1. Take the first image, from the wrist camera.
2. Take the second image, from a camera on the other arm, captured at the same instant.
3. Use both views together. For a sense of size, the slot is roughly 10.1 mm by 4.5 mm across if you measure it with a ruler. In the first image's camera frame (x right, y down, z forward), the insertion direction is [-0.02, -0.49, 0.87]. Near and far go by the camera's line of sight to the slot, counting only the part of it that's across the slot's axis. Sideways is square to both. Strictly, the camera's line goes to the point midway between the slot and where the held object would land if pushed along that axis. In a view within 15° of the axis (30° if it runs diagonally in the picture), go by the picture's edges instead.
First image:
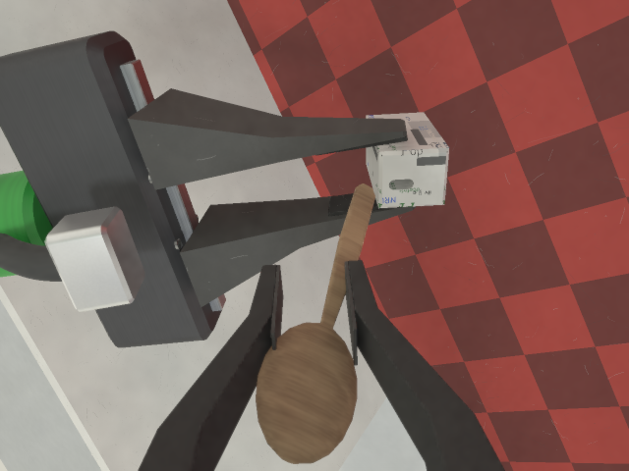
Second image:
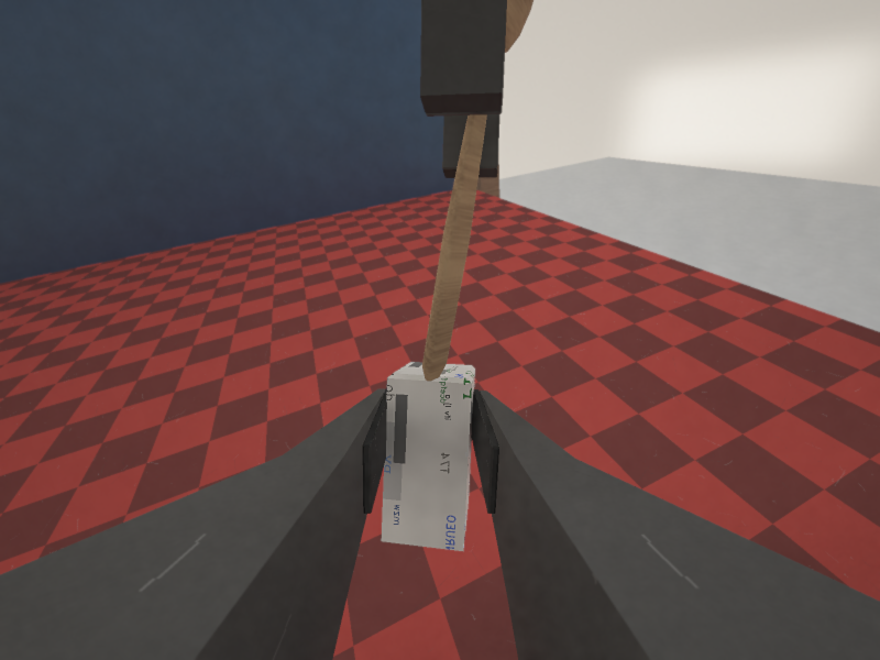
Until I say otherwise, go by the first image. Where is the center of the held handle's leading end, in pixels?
[366, 187]

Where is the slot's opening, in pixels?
[401, 184]

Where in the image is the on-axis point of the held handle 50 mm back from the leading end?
[343, 269]

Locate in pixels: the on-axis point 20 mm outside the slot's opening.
[410, 206]

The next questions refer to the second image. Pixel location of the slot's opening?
[438, 371]

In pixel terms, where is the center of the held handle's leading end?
[432, 377]

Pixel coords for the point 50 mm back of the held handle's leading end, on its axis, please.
[465, 184]

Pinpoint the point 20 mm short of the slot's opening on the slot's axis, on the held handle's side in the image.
[441, 308]

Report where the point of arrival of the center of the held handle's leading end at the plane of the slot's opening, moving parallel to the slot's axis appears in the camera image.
[432, 380]

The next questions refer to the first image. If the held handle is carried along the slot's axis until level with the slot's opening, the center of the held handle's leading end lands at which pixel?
[366, 186]

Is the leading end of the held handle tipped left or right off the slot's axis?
Right

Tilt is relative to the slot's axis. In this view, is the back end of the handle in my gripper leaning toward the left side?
Yes

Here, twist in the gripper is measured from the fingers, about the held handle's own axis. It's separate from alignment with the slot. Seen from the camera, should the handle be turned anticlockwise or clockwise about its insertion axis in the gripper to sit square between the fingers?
Anticlockwise

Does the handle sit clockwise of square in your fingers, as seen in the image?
Yes

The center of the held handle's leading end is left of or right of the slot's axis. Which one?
Left

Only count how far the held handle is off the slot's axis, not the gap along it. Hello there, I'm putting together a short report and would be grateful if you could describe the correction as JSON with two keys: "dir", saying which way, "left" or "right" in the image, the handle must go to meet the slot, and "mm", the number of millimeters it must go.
{"dir": "right", "mm": 13.5}

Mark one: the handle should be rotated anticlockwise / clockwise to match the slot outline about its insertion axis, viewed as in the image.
anticlockwise

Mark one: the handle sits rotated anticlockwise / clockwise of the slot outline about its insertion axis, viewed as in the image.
clockwise

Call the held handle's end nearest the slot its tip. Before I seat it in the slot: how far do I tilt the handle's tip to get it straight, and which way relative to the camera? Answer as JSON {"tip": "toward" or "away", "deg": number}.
{"tip": "away", "deg": 4.2}

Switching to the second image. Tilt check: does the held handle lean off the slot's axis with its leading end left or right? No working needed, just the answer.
Left

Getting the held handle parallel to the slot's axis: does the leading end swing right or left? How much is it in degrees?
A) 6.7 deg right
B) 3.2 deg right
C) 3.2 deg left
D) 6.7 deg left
A

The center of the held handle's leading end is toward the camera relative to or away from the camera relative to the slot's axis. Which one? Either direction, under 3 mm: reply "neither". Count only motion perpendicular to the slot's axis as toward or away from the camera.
Toward

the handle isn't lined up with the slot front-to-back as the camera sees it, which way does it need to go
back, away from the camera
